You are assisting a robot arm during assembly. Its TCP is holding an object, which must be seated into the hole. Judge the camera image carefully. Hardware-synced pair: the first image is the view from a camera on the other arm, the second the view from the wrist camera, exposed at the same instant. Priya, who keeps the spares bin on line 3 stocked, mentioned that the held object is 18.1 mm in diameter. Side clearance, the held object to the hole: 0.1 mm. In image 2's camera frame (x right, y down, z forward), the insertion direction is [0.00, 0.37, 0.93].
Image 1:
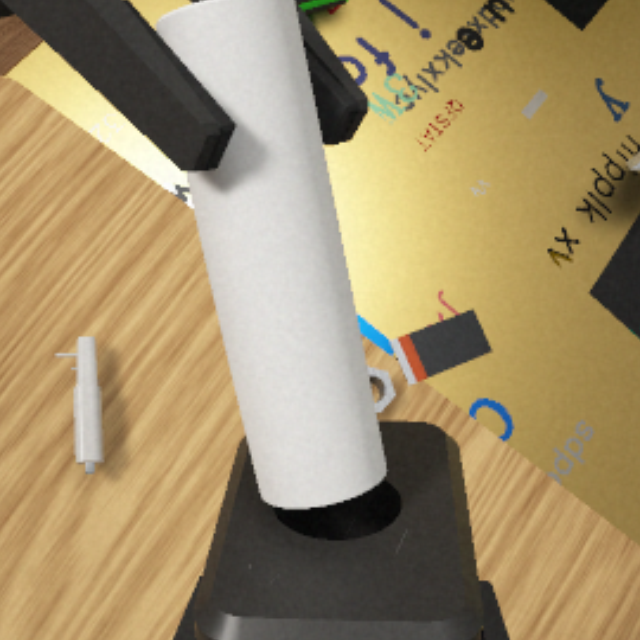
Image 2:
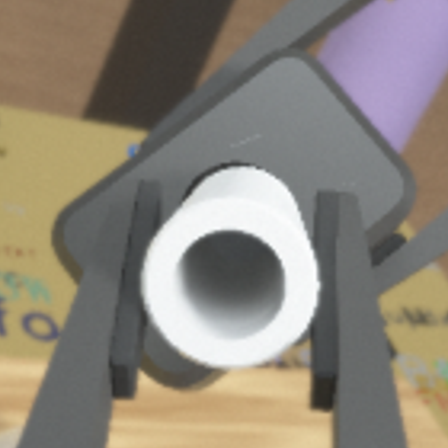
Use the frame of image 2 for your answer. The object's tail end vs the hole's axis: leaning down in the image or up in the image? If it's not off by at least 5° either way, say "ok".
Down
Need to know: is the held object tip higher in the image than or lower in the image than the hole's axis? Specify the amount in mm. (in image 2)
Lower, 1.7 mm
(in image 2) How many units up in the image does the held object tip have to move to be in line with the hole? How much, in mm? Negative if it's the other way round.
1.7
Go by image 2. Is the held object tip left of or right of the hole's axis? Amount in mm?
Right, 1.0 mm
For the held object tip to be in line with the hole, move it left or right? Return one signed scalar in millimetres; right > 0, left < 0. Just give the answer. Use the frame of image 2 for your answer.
-1.0
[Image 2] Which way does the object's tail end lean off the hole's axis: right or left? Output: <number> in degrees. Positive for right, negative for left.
0
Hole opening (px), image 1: [337, 502]
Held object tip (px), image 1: [323, 479]
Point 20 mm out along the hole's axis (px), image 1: [336, 374]
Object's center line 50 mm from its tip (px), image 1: [246, 120]
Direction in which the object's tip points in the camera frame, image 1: [0.19, 0.94, 0.29]
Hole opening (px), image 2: [235, 217]
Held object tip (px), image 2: [241, 224]
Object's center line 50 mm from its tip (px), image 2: [233, 265]
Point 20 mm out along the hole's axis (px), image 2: [232, 194]
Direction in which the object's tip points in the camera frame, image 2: [0.01, 0.12, 0.99]
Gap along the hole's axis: 3.6 mm
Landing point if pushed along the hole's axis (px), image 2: [242, 227]
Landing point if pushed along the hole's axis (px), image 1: [323, 501]
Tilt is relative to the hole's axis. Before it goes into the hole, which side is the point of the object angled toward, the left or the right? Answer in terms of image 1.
It's angled toward the right.
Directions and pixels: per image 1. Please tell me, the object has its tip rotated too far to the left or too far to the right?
Too far to the right.
